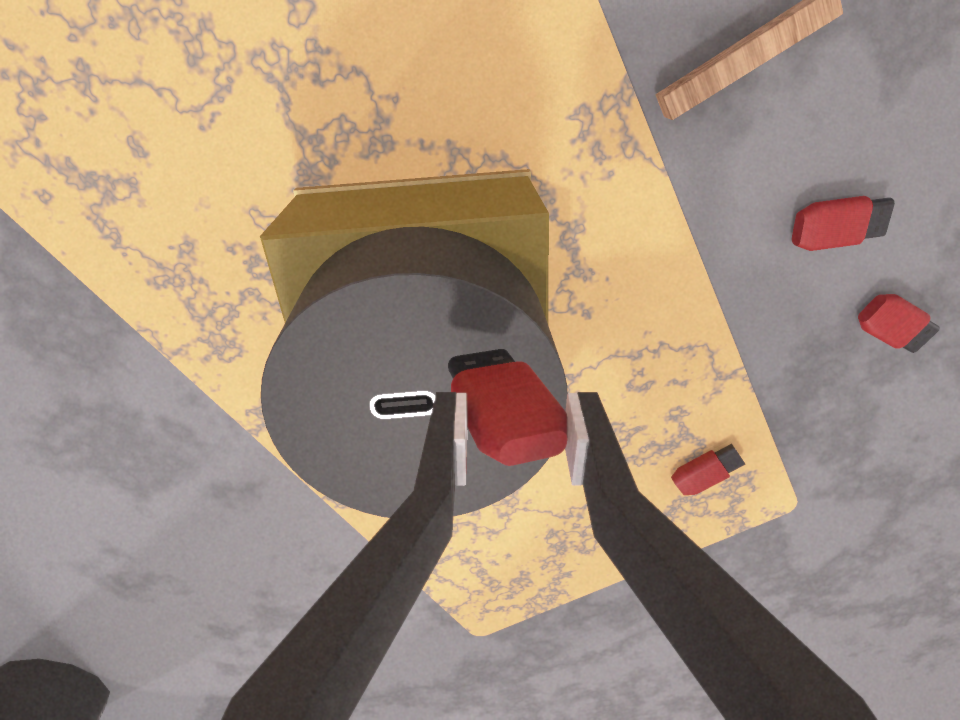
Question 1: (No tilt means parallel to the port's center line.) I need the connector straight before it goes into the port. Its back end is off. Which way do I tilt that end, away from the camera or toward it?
Away from the camera.

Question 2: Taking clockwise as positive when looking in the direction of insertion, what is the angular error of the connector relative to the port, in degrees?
4°

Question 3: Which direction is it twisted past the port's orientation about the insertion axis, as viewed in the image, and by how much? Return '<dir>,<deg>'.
clockwise,4

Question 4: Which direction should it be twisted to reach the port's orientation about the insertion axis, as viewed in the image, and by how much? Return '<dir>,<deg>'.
counterclockwise,4

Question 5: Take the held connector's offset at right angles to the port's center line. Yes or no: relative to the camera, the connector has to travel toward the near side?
No

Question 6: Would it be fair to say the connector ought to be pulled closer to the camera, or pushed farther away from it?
pushed

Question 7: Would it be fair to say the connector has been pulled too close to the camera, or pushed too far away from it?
pulled

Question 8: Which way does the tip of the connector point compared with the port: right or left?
Left

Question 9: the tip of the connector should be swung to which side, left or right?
right

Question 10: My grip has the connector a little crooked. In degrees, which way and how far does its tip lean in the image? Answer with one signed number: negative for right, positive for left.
14°

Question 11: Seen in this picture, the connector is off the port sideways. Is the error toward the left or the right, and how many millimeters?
Toward the right, 19.9 mm

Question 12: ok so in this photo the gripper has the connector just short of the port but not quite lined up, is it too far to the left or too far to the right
too far to the right

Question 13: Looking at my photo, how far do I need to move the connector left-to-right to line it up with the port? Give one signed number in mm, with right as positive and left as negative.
-19.9 mm
